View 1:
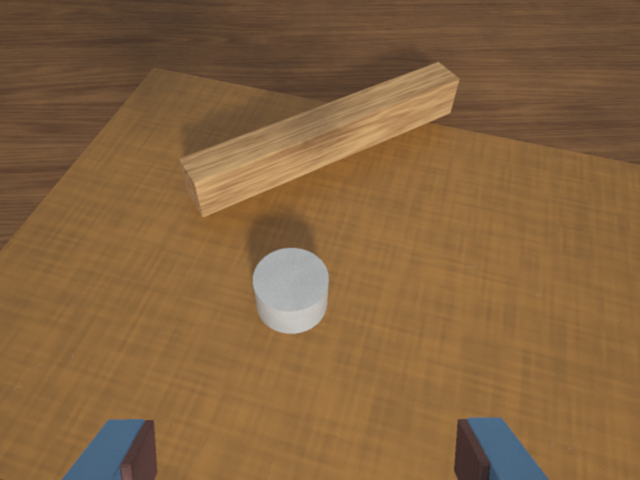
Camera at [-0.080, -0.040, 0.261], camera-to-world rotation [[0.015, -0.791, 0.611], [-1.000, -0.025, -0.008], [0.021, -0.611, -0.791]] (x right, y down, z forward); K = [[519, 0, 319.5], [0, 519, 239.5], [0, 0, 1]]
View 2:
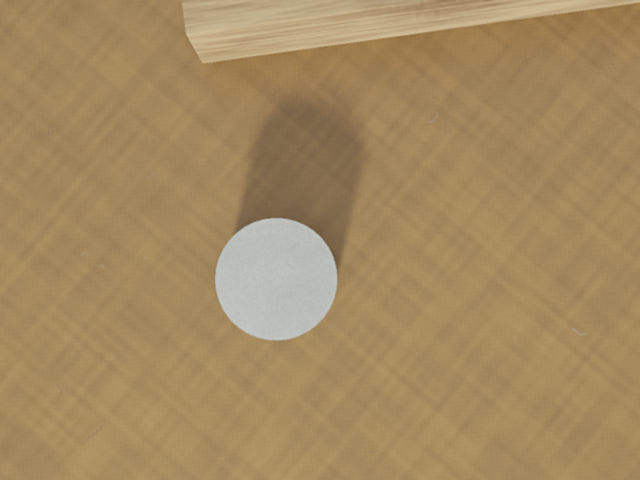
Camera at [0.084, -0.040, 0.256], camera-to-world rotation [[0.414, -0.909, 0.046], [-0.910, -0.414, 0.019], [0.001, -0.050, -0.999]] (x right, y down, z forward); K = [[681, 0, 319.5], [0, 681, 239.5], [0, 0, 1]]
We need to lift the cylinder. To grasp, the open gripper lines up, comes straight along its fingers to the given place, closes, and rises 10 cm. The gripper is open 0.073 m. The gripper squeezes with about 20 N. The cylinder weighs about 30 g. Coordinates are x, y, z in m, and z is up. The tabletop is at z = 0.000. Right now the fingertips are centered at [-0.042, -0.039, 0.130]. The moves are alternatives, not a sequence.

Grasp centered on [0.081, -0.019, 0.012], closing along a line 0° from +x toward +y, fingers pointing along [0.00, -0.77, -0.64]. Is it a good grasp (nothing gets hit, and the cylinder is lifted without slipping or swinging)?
Yes.

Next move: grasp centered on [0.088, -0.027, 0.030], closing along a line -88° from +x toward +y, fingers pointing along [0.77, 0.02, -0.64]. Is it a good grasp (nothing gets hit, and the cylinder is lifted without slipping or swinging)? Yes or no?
No

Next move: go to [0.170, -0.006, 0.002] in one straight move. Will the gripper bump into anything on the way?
Yes.
